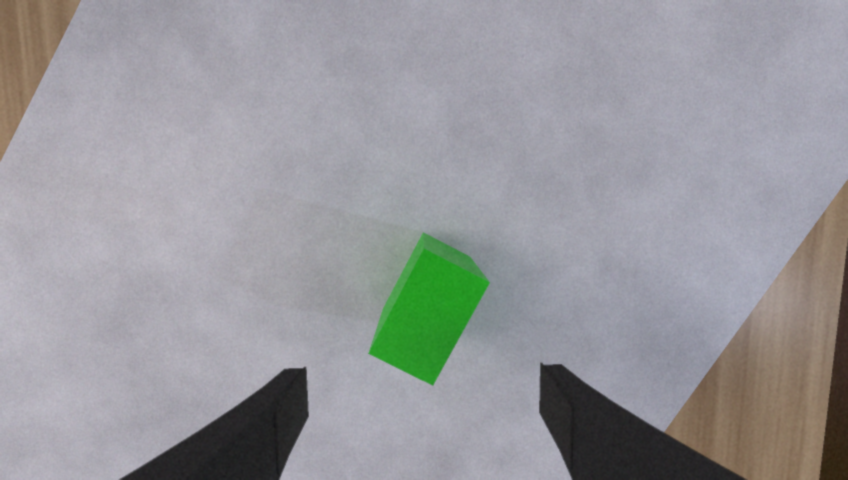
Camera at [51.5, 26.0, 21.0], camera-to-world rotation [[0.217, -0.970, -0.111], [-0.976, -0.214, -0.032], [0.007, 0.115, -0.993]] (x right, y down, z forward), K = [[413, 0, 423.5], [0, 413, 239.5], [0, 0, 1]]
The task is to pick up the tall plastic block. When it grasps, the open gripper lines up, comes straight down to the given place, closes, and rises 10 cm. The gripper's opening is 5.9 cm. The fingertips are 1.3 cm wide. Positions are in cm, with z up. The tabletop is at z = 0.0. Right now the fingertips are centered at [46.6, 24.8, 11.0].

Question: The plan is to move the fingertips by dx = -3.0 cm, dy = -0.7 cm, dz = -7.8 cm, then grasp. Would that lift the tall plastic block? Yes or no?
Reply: No
